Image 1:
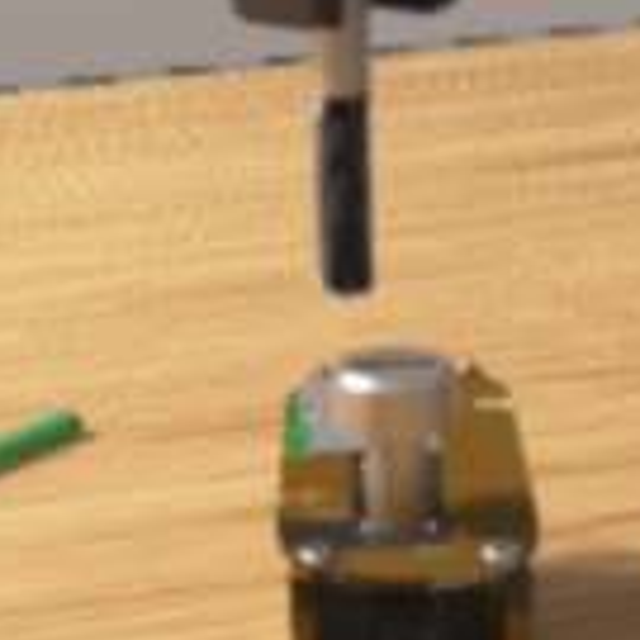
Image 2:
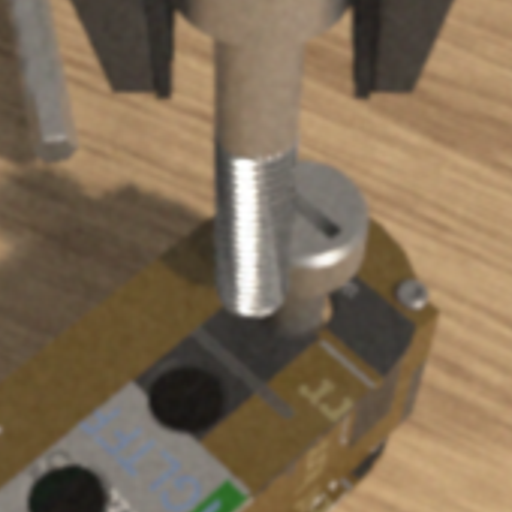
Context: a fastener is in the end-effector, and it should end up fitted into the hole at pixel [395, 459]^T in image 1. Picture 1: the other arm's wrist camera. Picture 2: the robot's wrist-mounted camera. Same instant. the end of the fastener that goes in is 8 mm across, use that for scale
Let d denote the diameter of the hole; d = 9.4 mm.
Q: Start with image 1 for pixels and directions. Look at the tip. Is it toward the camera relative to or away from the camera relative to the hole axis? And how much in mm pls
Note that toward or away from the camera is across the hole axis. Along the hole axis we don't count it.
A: 5 mm toward
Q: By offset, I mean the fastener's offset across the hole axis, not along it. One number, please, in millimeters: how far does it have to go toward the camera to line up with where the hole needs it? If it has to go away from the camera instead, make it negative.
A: -5 mm
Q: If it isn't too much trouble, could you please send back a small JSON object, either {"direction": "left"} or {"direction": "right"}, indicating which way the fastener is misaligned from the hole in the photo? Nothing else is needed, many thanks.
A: {"direction": "left"}
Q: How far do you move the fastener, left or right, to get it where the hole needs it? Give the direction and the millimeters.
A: 6 mm right
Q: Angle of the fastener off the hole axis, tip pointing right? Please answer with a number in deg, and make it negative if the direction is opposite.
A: -1
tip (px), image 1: (344, 289)
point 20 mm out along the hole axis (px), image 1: (390, 318)
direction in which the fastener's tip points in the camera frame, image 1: [0.05, 0.97, 0.25]
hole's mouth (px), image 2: (185, 395)
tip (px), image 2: (251, 287)
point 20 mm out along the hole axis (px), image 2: (181, 310)
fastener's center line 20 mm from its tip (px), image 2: (255, 169)
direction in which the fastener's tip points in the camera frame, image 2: [-0.03, 0.48, 0.88]
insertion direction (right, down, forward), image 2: [-0.04, 0.47, 0.88]
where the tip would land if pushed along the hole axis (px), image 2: (246, 399)
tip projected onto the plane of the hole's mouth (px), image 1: (352, 474)
